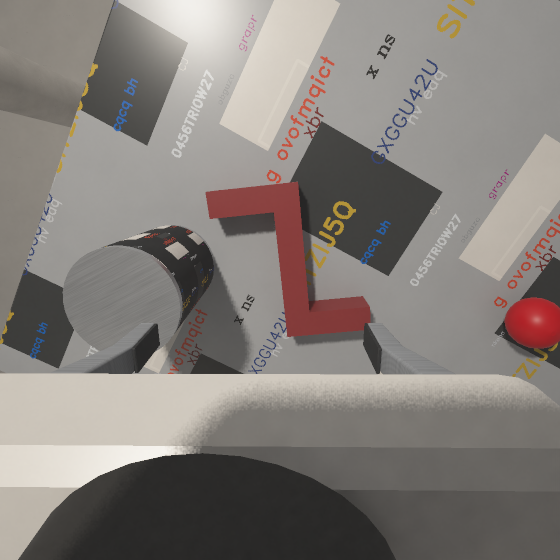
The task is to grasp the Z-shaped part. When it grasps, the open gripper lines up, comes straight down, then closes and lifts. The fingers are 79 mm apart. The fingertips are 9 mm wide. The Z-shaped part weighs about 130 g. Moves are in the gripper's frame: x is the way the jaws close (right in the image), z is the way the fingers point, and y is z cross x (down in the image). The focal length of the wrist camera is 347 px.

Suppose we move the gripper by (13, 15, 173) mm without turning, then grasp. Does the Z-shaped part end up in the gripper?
Yes.

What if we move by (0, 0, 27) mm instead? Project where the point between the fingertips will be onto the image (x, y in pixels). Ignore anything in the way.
(264, 309)

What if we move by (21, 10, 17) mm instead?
(312, 339)

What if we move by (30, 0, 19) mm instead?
(332, 316)

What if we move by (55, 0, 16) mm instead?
(392, 318)

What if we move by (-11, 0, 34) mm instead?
(242, 304)

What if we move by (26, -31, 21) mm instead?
(323, 244)

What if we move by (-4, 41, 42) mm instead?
(260, 370)

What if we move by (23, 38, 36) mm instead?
(311, 371)
